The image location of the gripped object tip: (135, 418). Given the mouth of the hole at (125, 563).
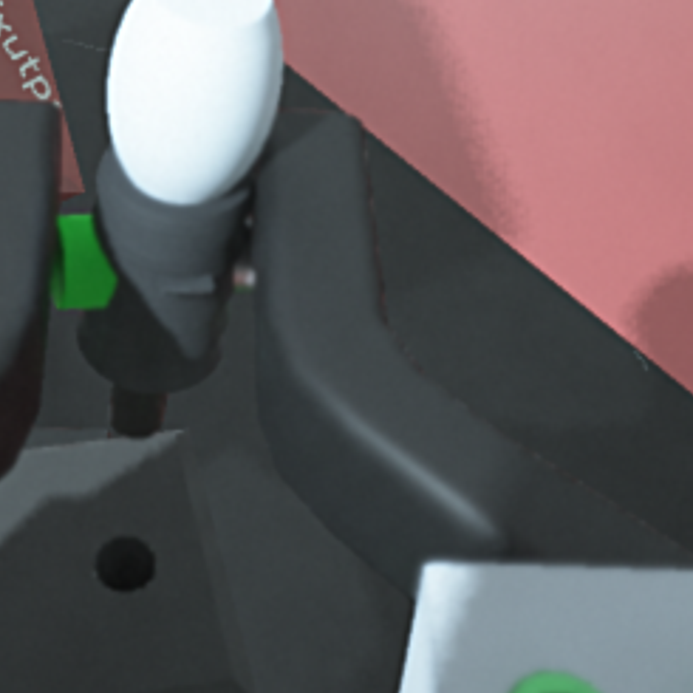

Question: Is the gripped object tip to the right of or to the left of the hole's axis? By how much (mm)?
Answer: 0 mm

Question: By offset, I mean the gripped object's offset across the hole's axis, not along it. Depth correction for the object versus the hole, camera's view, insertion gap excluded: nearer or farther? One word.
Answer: nearer

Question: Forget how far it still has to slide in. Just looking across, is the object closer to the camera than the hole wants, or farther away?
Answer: farther away

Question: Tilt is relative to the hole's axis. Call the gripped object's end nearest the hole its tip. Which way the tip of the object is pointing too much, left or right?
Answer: It points too much to the left.

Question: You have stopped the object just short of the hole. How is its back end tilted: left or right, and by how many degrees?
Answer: Right, 4°

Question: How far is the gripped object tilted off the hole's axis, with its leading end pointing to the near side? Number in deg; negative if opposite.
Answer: 1

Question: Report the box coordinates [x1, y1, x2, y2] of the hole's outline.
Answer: [94, 536, 156, 591]

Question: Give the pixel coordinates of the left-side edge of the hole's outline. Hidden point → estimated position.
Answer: (94, 562)

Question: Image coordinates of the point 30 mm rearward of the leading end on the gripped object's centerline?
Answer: (195, 77)

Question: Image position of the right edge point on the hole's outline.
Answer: (156, 565)

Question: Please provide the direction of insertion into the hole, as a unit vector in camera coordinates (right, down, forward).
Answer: [-0.05, 0.82, 0.58]

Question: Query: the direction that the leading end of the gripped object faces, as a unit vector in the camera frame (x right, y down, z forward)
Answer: [-0.13, 0.82, 0.57]

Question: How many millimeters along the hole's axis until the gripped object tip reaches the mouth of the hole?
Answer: 9 mm

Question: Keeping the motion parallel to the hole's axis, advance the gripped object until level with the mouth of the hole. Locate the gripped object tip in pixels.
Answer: (130, 505)
